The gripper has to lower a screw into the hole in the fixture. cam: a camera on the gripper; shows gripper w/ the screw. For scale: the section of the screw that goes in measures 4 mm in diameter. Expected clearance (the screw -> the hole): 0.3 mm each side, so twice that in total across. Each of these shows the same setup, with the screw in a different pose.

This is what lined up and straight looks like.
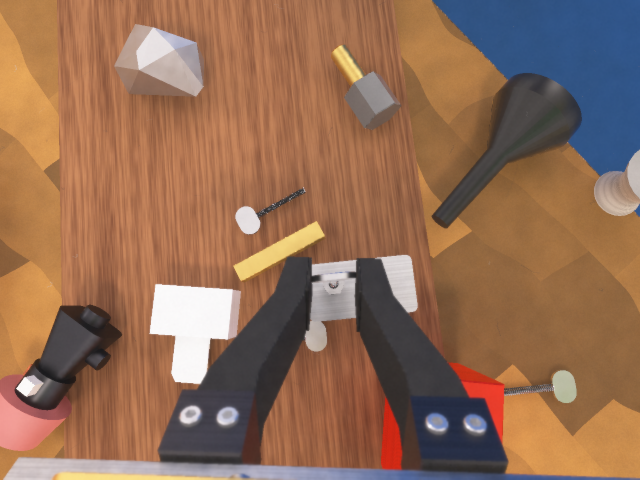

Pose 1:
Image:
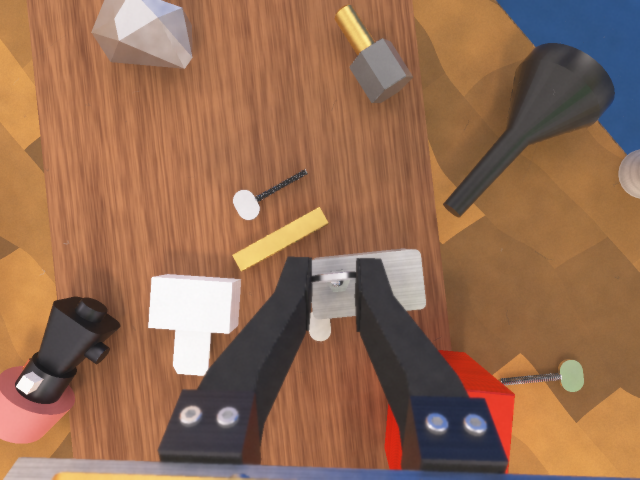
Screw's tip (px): (335, 282)
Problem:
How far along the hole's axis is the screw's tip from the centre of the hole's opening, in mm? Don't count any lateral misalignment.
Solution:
Hard to tell when looking along the axis: roughly 0 to 16 mm. A look from the side would help.

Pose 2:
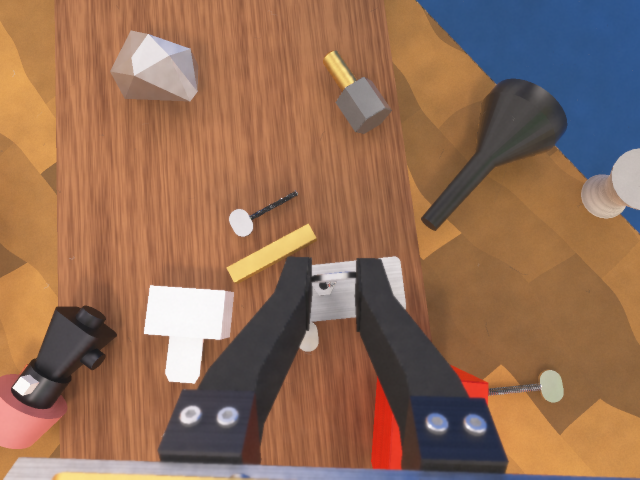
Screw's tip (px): (330, 283)
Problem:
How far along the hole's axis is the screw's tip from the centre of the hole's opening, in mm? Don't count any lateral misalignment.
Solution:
Hard to tell when looking along the axis: roughly 9 to 32 mm. A look from the side would help.

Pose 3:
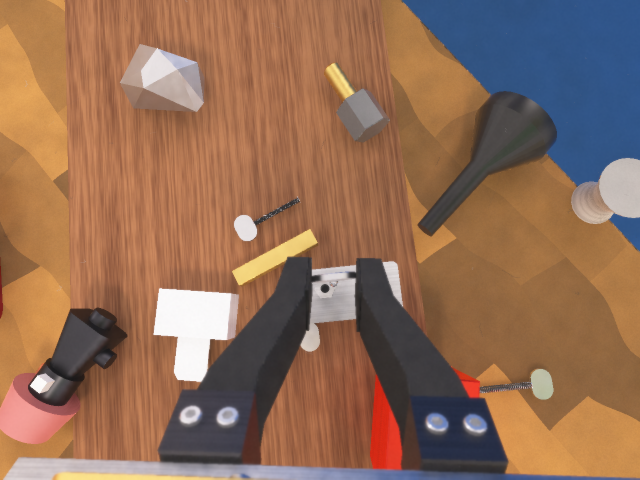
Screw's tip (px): (333, 282)
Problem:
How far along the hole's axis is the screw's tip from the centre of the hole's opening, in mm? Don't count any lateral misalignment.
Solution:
Hard to tell when looking along the axis: roughly 21 to 45 mm. A look from the side would help.

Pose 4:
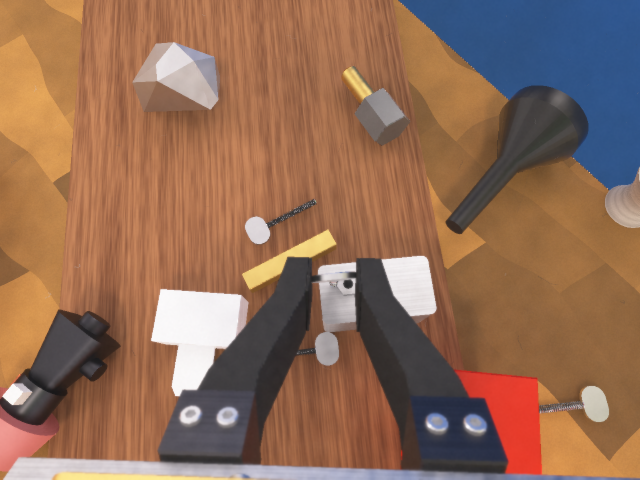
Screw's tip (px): (333, 282)
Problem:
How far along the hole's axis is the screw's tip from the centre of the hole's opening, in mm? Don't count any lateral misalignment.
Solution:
Hard to tell when looking along the axis: roughly 0 to 18 mm. A look from the side would help.

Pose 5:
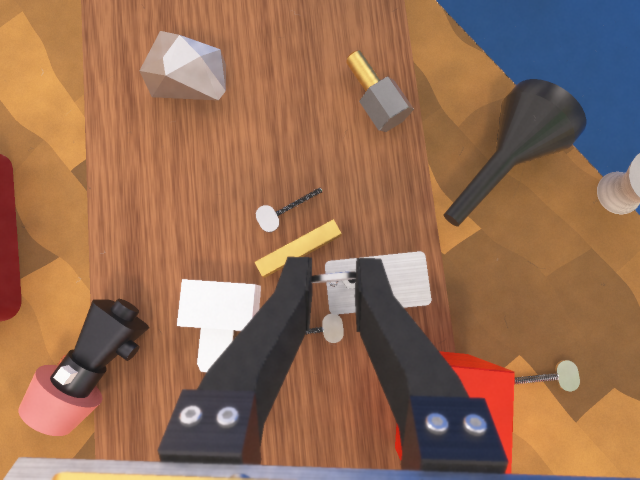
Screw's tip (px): (333, 282)
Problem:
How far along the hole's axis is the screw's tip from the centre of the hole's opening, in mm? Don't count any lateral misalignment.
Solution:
Hard to tell when looking along the axis: roughly 17 to 41 mm. A look from the side would help.

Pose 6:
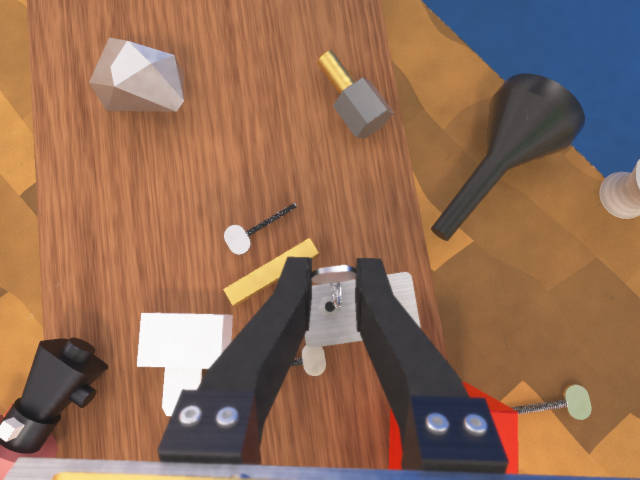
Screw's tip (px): (337, 303)
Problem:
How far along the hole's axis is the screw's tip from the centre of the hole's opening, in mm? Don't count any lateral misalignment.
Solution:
Hard to tell when looking along the axis: roughly 0 to 16 mm. A look from the side would help.

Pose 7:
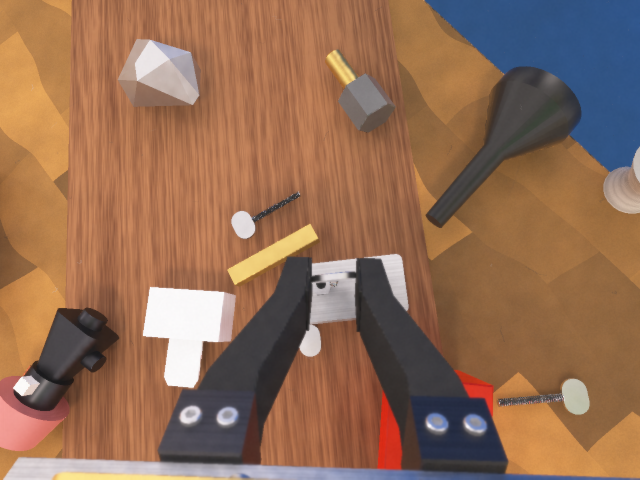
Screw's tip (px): (333, 282)
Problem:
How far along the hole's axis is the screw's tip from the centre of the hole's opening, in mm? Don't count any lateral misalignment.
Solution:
Hard to tell when looking along the axis: roughly 0 to 22 mm. A look from the side would help.
